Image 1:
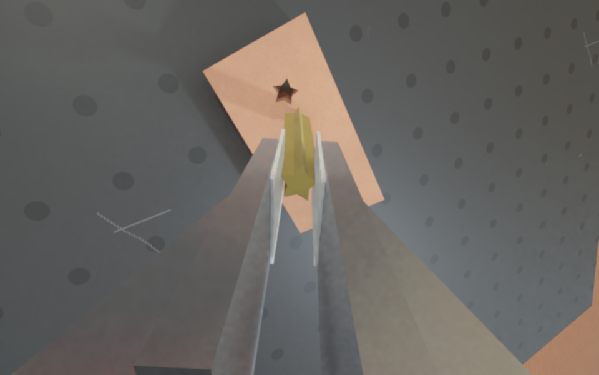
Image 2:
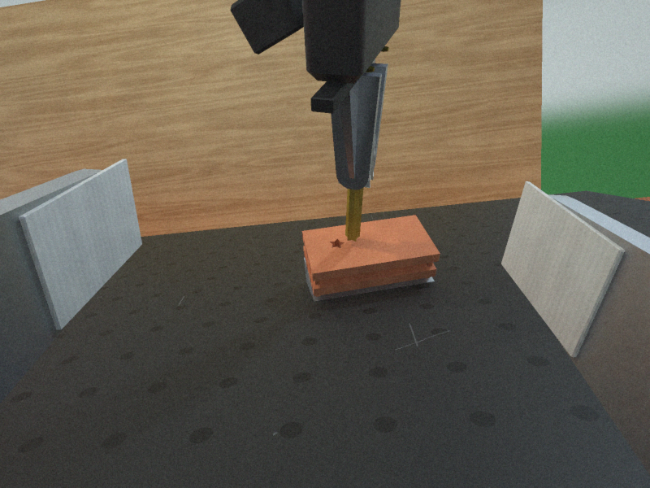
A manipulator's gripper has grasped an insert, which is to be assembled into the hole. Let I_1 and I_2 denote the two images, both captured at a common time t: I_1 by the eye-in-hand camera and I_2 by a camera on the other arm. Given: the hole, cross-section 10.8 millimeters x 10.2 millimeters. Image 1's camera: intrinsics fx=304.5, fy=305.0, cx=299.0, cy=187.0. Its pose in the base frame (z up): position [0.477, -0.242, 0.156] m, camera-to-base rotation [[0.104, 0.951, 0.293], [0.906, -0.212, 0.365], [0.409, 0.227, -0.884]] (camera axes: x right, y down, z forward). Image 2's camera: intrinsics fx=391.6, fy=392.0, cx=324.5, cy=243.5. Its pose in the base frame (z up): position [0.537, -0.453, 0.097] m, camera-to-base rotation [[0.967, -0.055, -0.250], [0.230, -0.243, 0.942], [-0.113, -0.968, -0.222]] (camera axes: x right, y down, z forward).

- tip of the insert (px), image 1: (296, 119)
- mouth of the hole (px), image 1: (285, 92)
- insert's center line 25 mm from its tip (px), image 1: (297, 140)
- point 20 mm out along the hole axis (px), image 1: (281, 103)
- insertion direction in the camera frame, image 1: [0.01, -0.46, 0.89]
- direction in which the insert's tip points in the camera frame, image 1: [-0.02, -0.49, 0.87]
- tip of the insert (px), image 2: (352, 237)
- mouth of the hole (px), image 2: (336, 243)
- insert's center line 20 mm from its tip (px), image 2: (353, 213)
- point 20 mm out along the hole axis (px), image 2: (336, 220)
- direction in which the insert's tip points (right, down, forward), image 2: [-0.01, 0.78, 0.63]
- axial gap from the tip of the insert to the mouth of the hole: 3.9 mm
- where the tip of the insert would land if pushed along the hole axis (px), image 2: (352, 241)
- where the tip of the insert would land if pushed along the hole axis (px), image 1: (296, 116)
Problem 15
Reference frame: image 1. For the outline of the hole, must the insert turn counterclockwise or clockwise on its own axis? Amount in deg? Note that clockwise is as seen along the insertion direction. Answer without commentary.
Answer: 1.1° counterclockwise
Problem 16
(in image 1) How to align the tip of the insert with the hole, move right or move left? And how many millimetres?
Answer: 4.8 mm left
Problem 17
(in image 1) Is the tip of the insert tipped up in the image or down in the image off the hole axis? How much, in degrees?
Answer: 1.4° up
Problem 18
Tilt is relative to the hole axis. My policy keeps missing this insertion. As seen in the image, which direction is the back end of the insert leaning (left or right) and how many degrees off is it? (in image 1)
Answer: Right, 1.8 degrees
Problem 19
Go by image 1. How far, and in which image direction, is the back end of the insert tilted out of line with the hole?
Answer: 1.8° to the right
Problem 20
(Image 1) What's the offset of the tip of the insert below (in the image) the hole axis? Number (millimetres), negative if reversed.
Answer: +9.8
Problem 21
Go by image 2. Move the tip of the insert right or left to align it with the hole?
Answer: left
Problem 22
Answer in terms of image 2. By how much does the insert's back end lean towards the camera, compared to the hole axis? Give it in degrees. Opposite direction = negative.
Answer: -1.4
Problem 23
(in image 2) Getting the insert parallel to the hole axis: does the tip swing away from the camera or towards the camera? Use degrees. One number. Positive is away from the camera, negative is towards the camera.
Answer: +1.4
